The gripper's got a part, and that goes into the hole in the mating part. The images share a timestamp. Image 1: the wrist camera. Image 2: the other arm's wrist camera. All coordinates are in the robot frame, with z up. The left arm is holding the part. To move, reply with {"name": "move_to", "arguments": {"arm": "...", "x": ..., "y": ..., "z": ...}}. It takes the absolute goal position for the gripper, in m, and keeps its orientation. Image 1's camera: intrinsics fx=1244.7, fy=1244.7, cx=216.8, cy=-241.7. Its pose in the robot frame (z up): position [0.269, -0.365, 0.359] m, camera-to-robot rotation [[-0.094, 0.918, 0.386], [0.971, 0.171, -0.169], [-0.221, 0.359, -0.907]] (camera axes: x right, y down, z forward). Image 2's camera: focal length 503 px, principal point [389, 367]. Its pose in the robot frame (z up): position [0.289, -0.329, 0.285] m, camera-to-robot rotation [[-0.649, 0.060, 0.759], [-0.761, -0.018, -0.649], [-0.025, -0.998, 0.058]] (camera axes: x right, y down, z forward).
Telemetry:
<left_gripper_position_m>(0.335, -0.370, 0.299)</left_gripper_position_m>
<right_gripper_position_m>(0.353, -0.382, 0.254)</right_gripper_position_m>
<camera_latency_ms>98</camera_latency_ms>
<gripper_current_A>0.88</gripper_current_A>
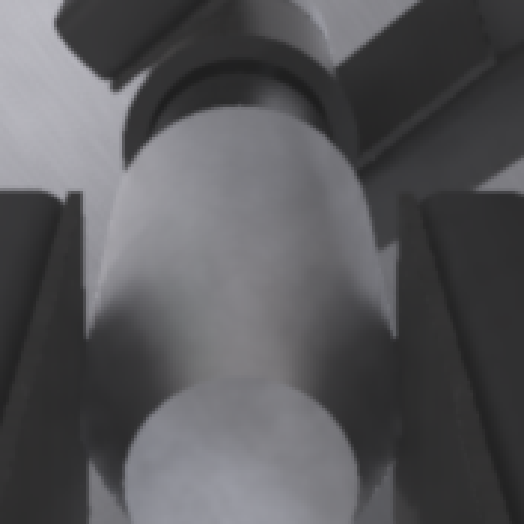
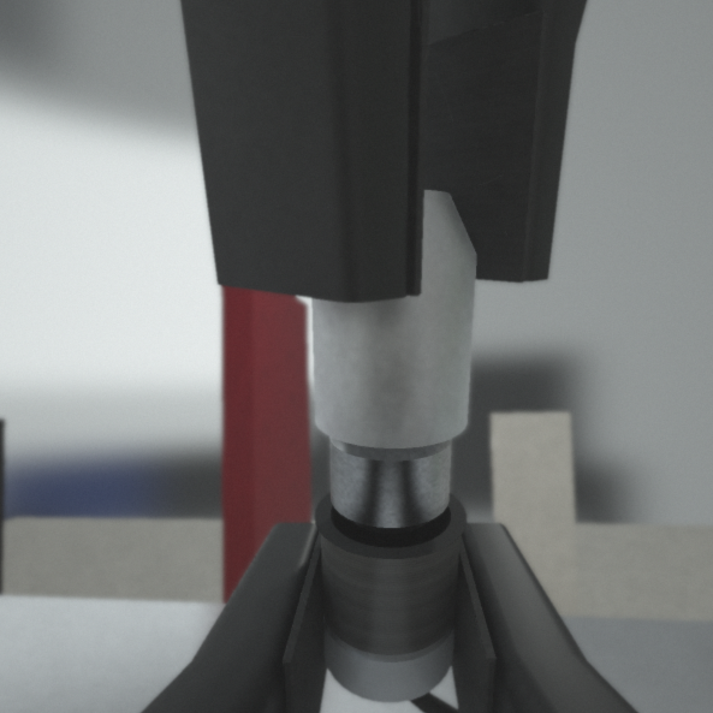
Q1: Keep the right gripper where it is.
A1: {"name": "move_to", "arguments": {"arm": "right", "x": 0.353, "y": -0.382, "z": 0.254}}
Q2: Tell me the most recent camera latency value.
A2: 98 ms
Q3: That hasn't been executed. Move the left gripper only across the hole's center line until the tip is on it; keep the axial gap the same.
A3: {"name": "move_to", "arguments": {"arm": "left", "x": 0.335, "y": -0.370, "z": 0.299}}
